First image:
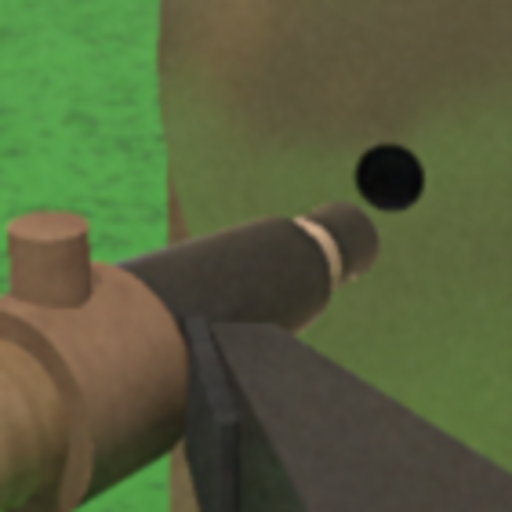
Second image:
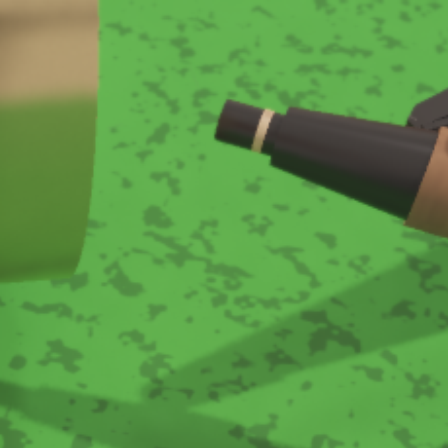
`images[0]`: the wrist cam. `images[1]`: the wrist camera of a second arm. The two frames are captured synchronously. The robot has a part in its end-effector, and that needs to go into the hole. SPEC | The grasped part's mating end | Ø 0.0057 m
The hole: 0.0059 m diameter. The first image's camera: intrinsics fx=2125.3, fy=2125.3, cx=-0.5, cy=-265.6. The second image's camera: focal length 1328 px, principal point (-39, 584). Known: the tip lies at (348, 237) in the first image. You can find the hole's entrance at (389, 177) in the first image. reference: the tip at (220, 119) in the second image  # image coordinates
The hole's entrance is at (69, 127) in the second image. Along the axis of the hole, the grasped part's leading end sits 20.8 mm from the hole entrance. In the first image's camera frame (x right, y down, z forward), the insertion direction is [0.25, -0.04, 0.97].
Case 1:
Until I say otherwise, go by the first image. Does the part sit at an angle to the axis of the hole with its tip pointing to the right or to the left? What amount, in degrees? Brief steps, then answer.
Tip at (348, 237)
30 mm back along its center line: (92, 371)
If it were straight, that would be at (301, 371)
The difference has a component of 218.3 px to the left
At about 15.94 px/mm, that's 218.3 / 15.94 = 13.7 mm
Its rear end leans asin(13.7 / 30) = 27° that way, so its tip points to the right
Answer: right, 27°
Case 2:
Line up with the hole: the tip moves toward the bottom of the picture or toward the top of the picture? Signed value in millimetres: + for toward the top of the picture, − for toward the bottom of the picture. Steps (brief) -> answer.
Tip at (348, 237), hole at (389, 177)
Gap along the axis ≈ 20.8 mm
Pushed straight in, it lands at (371, 169)
Its miss has a component of 7.0 px toward the top of the picture
Scale that way ≈ 11.81 px/mm
Offset = 7.0 / 11.81 = 0.6 mm
Answer: -0.6
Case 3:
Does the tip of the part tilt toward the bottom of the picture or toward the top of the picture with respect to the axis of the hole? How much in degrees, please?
up, 5°
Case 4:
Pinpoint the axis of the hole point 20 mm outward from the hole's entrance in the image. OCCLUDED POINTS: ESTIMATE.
(369, 243)
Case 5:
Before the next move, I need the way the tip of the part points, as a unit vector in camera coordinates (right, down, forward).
[0.67, -0.11, 0.74]
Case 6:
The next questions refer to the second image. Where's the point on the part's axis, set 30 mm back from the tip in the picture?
(434, 180)
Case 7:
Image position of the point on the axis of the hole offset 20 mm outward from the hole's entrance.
(211, 117)
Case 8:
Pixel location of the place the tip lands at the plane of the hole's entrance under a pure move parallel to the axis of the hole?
(71, 130)
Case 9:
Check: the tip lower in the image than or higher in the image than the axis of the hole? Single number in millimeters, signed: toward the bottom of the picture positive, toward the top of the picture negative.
0.4
